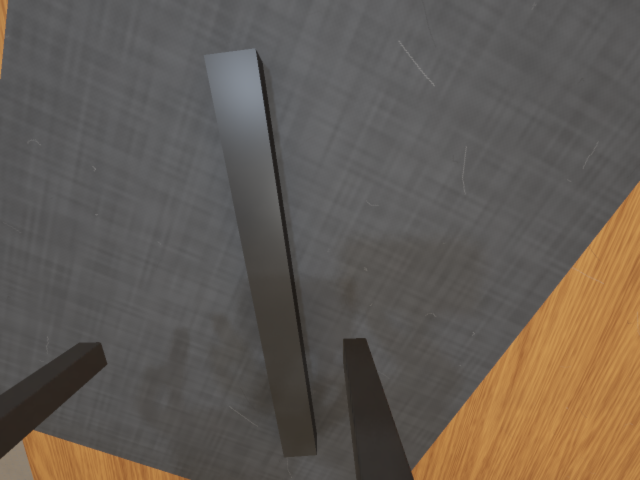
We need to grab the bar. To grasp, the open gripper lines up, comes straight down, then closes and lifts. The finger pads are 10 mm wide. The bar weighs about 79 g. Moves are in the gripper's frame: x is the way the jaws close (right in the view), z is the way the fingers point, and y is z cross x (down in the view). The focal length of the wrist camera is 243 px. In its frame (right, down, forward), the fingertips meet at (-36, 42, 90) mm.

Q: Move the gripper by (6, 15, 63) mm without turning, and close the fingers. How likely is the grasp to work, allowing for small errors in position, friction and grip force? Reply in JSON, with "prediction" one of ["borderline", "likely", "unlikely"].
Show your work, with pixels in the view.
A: Open fingertips: (205, 303) and (344, 300)
Their height above the table: 6 mm
Way in: clear.
The fingers overlap it by 8 mm from their tips.
Width at the pads: 24 mm
Once gripped, the pads press on it about 5° from head-on.
Weight: about 79 g
Center of mass: (275, 294), 6 mm horizontally from the middle of where it's gripped
The pads can hold that.
Answer: {"prediction": "likely"}

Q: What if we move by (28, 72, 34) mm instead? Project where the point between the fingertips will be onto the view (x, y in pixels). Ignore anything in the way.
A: (308, 415)
